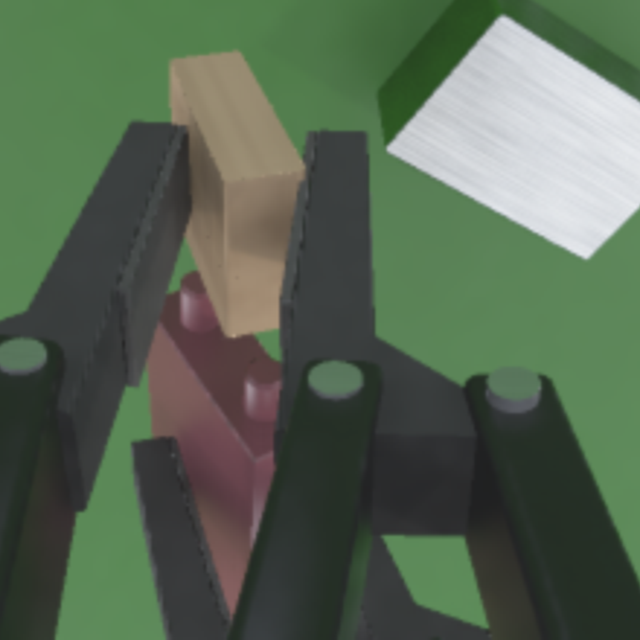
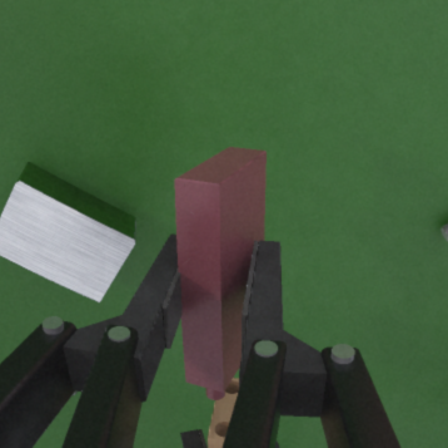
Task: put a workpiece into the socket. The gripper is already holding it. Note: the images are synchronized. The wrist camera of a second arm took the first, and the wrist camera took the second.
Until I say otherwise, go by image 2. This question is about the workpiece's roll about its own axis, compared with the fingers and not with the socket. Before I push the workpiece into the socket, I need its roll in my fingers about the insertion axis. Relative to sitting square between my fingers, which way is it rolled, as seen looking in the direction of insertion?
Clockwise
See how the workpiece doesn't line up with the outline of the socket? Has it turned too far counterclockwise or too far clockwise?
clockwise
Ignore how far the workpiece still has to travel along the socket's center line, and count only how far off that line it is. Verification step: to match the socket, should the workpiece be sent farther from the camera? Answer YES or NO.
NO
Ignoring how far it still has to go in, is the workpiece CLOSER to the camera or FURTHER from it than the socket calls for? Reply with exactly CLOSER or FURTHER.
FURTHER
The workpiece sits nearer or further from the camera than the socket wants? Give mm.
Further, 2.0 mm.
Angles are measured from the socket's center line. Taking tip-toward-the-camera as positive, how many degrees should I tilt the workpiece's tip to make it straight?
-8 degrees
